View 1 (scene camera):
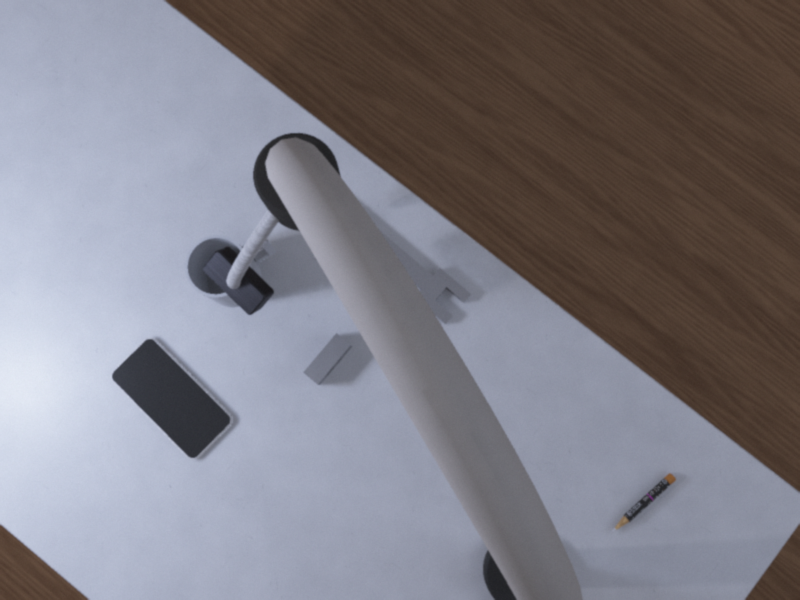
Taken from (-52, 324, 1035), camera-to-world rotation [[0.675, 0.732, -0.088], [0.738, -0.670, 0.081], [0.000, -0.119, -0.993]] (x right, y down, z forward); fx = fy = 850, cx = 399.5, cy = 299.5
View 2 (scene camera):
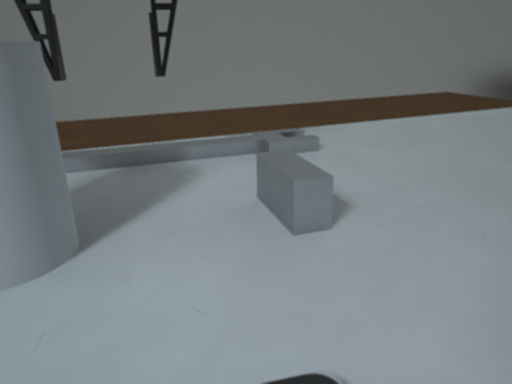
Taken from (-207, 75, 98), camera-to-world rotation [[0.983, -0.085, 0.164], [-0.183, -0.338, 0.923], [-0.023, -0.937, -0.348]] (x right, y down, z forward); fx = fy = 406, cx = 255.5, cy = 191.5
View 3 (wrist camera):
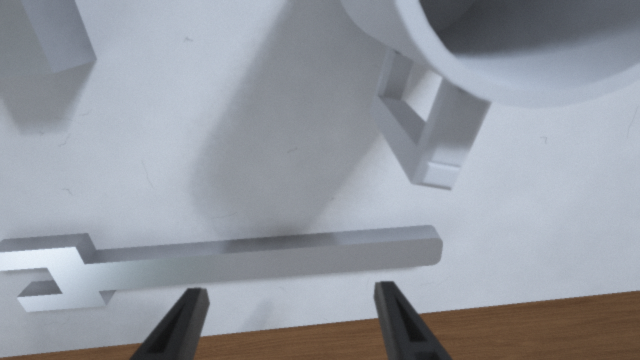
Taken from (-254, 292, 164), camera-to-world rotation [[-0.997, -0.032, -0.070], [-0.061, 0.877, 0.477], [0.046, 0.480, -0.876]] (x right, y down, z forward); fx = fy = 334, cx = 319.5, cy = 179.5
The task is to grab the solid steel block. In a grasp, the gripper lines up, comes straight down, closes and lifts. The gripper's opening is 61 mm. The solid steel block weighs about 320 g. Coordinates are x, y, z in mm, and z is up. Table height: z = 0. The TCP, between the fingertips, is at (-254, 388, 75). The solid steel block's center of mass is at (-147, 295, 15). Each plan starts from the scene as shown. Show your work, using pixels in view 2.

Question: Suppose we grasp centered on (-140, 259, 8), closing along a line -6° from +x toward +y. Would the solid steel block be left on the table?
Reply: Open fingertips: (262, 225) and (378, 219)
Their height above the table: 8 mm
Way in: clear.
The fingers overlap it by 22 mm from their tips.
They meet a corner or a slope.
That's too steep for friction to hold.
Answer: Yes.

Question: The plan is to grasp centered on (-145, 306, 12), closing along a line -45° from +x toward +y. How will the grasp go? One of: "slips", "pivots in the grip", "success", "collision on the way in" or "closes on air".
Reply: Open fingertips: (248, 178) and (333, 195)
Their height above the table: 12 mm
Way in: clear.
The fingers overlap it by 18 mm from their tips.
Width at the pads: 36 mm
Once gripped, the pads press on it about 10° from head-on.
Weight: about 320 g
Center of mass: (290, 188), 14 mm horizontally from the middle of where it's gripped
The pads can hold that.
Answer: success
